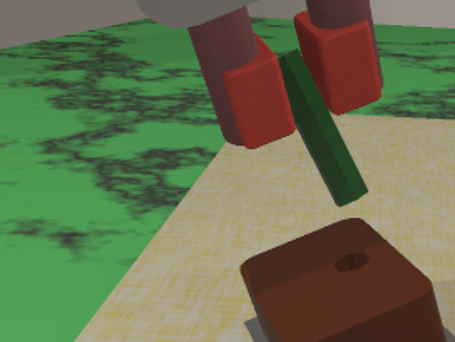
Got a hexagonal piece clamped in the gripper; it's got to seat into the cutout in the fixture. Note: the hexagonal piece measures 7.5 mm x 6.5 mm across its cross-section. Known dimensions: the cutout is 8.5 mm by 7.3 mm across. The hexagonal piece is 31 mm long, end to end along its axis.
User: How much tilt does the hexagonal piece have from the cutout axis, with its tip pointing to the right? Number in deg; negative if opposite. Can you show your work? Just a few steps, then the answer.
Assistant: Tip at [352, 198]
30 mm back along its center line: [282, 60]
If it were straight, that would be at [309, 52]
The difference has a component of 28.2 px to the left
At about 5.34 px/mm, that's 28.2 / 5.34 = 5.3 mm
Its tail end leans asin(5.3 / 30) = 10° that way, so its tip points to the right
Final answer: 10

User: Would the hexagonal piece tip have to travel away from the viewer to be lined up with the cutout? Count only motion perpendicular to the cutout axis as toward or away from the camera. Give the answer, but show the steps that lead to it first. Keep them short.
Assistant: Tip at [352, 198], cutout at [352, 261]
Gap along the axis ≈ 12.2 mm
Pushed straight in, it lands at [368, 251]
Its miss has a component of 5.4 px away from the viewer
Scale that way ≈ 2.12 px/mm
Offset = 5.4 / 2.12 = 2.5 mm
Final answer: No

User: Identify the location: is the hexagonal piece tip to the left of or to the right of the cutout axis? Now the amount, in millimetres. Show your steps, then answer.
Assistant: Tip at [352, 198], cutout at [352, 261]
Gap along the axis ≈ 12.2 mm
Pushed straight in, it lands at [368, 251]
Its miss has a component of 18.6 px to the right
Scale that way ≈ 4.87 px/mm
Offset = 18.6 / 4.87 = 3.8 mm
Final answer: Right, 3.8 mm

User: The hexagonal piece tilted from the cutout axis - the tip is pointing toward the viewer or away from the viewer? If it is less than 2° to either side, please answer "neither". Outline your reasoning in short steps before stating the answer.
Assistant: If it were straight, the hexagonal piece would be seen about 68° from end-on
It's seen about 80° from end-on
Its tail end leans 80 - 68 = 12° away from the viewer, so its tip points toward the viewer
Final answer: Toward
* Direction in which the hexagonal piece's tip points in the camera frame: [0.46, 0.85, 0.25]
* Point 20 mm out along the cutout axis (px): [324, 173]
